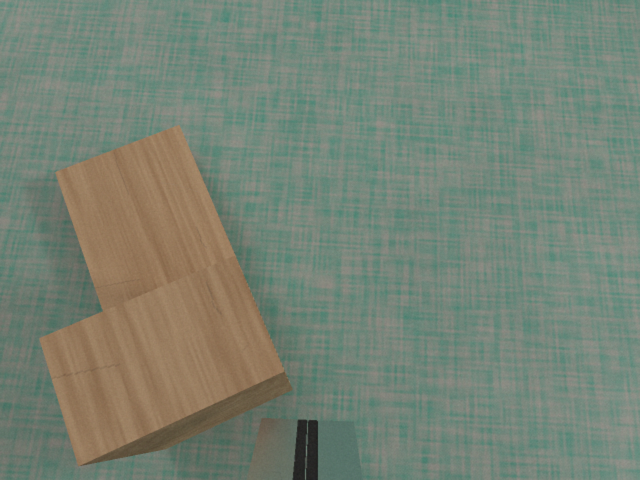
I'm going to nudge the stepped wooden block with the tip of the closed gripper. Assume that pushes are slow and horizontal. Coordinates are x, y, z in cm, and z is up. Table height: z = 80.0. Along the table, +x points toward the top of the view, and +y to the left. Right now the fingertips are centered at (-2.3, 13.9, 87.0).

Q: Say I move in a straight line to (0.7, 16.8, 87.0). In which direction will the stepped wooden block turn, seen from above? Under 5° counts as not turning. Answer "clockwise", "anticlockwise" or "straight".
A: straight

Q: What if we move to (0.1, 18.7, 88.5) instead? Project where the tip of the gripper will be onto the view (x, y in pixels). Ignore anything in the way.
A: (66, 339)

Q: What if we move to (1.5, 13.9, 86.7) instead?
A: (307, 291)

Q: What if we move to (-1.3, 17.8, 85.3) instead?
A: (146, 414)

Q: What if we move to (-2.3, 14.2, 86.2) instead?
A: (292, 460)

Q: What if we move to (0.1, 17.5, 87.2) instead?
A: (143, 349)

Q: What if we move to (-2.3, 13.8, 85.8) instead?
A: (310, 459)
